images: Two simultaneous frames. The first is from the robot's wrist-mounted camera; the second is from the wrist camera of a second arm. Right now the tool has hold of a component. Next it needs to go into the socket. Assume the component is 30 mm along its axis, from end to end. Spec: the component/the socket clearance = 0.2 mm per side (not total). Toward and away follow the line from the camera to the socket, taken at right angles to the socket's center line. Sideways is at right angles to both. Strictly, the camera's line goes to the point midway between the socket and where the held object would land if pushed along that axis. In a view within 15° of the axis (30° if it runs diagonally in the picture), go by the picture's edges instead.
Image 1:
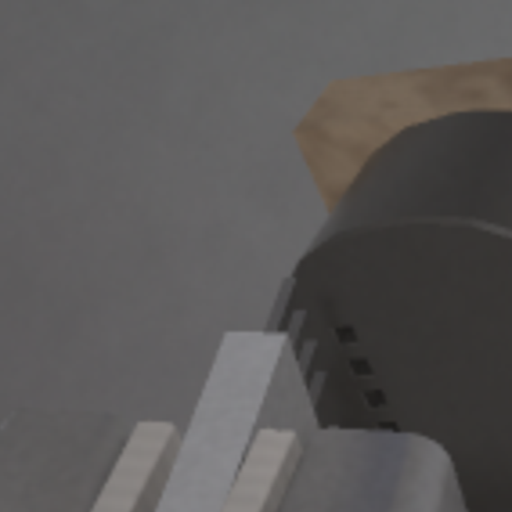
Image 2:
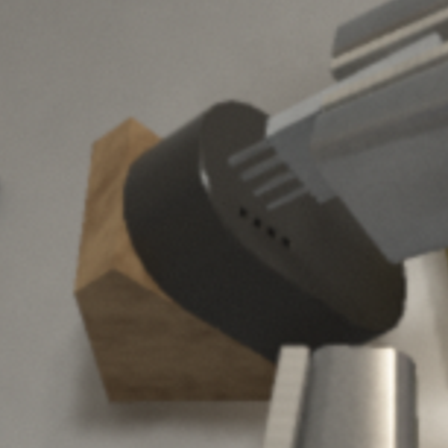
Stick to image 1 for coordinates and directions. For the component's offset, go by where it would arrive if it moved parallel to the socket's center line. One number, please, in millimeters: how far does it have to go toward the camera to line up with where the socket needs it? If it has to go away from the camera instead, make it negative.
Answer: -5.0 mm
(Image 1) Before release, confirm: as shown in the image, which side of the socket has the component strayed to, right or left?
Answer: Left
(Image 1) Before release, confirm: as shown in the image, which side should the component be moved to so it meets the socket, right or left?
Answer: Right
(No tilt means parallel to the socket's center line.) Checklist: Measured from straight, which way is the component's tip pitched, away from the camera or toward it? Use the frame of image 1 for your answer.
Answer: The tip is pitched 3.2° toward the camera.
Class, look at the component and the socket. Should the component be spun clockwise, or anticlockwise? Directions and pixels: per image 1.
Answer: anticlockwise
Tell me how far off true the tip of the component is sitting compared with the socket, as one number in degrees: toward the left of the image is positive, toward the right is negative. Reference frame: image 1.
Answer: 8.4°
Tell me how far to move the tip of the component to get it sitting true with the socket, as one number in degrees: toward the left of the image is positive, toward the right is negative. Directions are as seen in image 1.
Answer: -8.4°
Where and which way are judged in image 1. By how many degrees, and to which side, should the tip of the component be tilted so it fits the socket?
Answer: 8.4° to the right
